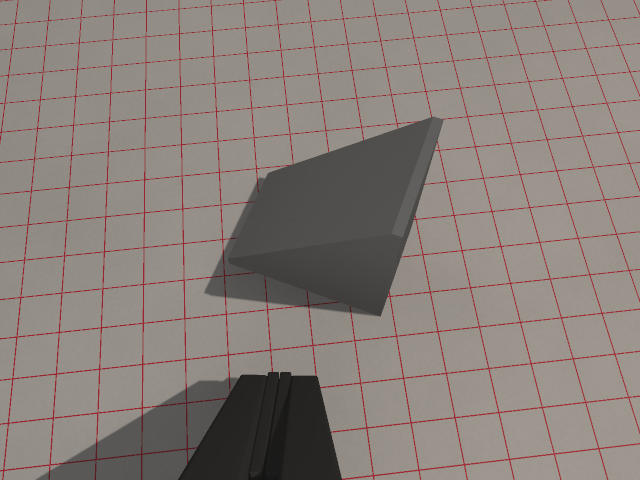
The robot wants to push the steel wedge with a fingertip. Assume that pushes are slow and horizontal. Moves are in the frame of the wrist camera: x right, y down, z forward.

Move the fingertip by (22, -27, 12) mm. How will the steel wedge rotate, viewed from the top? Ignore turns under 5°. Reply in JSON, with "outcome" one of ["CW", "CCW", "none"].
{"outcome": "CCW"}

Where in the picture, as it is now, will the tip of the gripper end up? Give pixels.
(376, 273)

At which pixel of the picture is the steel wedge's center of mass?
(345, 223)
